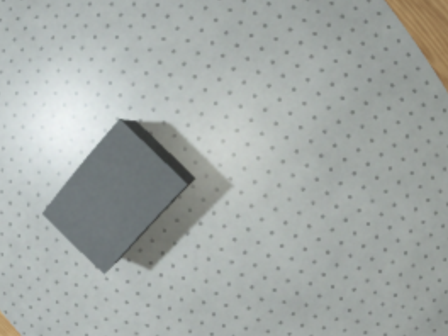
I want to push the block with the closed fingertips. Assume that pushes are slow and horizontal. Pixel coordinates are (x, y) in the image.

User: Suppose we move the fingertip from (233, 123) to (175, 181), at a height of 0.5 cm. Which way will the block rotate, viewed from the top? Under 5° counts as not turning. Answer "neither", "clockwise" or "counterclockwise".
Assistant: clockwise
